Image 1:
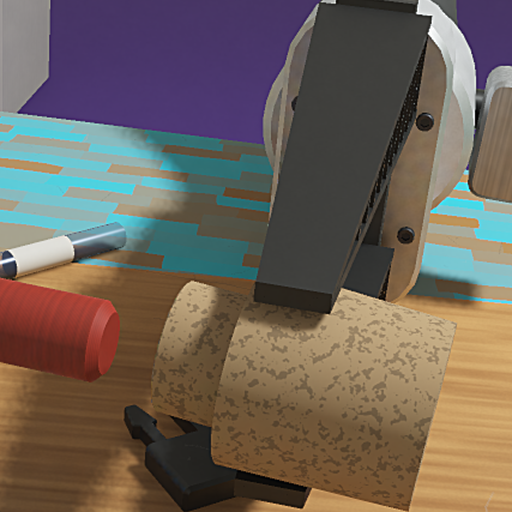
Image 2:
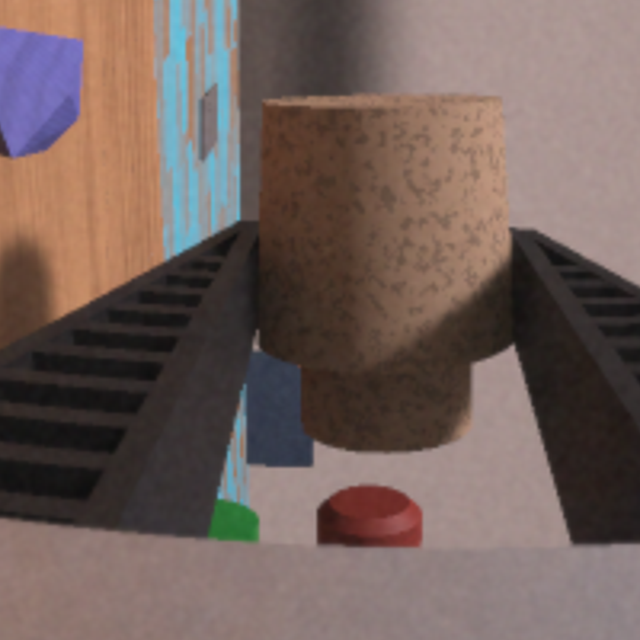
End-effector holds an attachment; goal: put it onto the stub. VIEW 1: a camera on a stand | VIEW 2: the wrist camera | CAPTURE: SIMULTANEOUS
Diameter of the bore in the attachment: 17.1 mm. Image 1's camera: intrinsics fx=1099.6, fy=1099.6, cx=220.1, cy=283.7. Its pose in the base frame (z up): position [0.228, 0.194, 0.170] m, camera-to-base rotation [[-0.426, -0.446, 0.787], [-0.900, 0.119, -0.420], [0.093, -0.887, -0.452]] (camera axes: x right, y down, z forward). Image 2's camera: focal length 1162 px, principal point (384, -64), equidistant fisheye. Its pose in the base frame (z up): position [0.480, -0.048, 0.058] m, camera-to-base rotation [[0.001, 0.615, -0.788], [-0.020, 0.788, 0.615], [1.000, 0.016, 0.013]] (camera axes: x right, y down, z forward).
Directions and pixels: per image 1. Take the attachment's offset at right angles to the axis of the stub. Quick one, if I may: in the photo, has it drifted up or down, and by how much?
Up, 2.1 mm

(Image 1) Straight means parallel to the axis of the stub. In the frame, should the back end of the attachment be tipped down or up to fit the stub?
up

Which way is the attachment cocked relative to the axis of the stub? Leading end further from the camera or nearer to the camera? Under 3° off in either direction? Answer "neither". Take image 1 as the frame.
neither

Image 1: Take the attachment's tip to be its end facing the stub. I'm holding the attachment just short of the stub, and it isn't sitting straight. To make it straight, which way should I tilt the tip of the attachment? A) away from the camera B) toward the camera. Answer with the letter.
B
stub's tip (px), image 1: (109, 343)
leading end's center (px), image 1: (175, 346)
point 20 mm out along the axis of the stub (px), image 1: (206, 364)
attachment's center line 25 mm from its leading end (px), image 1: (299, 380)
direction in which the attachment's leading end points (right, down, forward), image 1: [-0.94, -0.24, 0.22]
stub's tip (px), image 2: (369, 501)
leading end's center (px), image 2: (387, 425)
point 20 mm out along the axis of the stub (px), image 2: (371, 385)
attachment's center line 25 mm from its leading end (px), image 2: (384, 269)
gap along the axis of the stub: 13.4 mm
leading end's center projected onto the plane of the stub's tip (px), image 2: (385, 501)
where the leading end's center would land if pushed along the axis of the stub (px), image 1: (109, 332)

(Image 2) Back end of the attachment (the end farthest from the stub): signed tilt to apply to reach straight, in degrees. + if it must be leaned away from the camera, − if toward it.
-3°
